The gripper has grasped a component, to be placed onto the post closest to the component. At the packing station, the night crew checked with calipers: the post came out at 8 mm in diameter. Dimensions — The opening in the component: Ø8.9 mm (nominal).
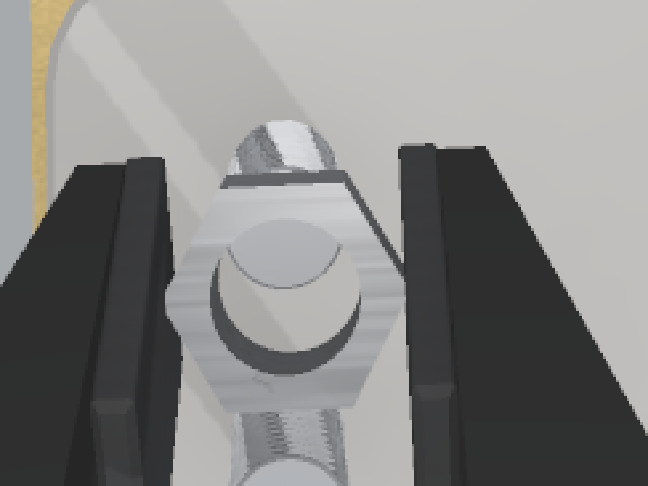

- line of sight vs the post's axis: 12°
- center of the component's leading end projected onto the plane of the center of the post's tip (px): (289, 269)
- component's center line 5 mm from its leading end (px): (286, 291)
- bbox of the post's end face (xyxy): [223, 167, 344, 289]
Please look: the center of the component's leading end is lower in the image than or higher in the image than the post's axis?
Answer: lower
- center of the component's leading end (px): (290, 277)
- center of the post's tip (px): (284, 228)
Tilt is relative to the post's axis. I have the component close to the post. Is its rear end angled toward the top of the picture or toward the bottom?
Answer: Top
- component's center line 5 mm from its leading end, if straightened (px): (290, 297)
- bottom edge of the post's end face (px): (283, 290)
